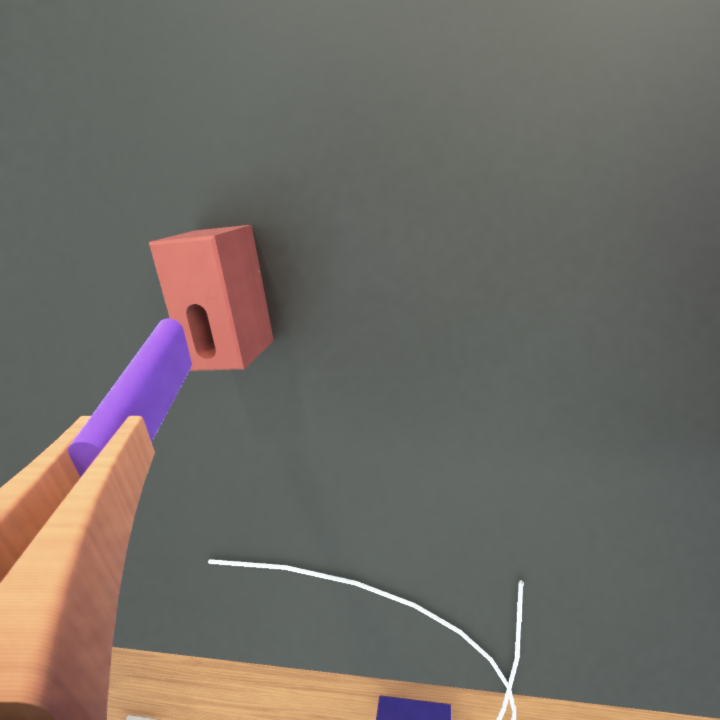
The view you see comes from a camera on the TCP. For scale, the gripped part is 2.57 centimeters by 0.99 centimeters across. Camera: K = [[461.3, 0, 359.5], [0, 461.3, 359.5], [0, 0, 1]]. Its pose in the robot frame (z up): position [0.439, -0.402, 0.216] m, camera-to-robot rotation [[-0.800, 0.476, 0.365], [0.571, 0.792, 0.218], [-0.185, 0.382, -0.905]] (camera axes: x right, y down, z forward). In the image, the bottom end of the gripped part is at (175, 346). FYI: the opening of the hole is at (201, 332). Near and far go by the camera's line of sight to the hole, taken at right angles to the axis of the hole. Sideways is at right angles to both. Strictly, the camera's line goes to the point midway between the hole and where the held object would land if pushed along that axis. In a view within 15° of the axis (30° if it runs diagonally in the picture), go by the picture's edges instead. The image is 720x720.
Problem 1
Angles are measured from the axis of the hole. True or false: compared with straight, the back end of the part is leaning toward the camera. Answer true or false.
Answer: true
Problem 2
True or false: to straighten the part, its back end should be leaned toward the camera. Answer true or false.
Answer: false
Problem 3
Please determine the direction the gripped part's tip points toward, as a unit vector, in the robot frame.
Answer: [0.04, -0.26, -0.96]
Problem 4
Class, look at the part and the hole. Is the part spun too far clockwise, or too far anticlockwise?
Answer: clockwise
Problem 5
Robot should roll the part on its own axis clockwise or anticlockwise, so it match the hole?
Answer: anticlockwise
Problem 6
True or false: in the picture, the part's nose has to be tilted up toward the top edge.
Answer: False
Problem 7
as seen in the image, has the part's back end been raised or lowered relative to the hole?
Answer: it's been lowered.
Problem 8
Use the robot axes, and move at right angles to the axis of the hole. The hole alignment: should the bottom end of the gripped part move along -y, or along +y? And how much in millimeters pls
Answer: 0.9 mm +y
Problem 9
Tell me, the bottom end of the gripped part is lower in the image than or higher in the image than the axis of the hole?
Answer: higher
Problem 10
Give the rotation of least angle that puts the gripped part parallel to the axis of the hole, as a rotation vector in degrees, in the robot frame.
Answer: [15, 2, 0]
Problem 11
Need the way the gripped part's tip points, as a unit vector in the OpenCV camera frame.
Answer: [0.00, -0.56, 0.83]
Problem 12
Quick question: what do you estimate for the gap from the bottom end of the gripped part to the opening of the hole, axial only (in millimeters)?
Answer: 19.3
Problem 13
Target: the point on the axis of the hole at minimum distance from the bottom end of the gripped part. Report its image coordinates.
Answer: (177, 347)
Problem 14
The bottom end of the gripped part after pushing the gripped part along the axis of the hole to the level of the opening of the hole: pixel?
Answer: (199, 330)
